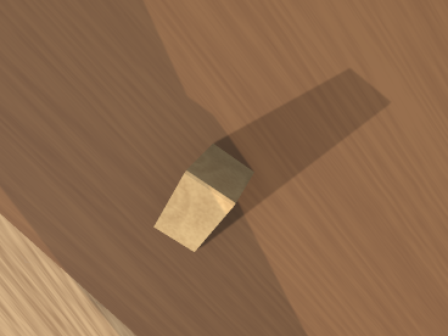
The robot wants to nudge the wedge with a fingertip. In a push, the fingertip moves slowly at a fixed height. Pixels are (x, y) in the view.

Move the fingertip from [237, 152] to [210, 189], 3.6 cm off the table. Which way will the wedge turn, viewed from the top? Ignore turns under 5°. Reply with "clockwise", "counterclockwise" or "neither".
neither
